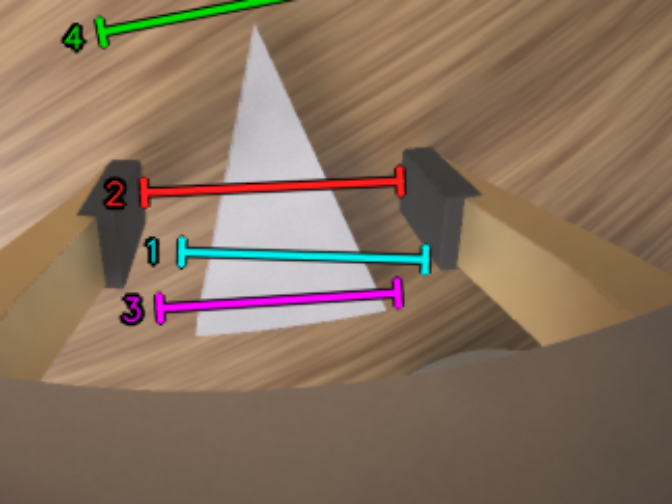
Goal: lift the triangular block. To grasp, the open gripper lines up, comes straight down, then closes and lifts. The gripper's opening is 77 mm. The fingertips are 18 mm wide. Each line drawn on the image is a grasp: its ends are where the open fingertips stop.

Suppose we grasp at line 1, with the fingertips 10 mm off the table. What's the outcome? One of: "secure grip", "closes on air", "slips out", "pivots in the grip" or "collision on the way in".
secure grip
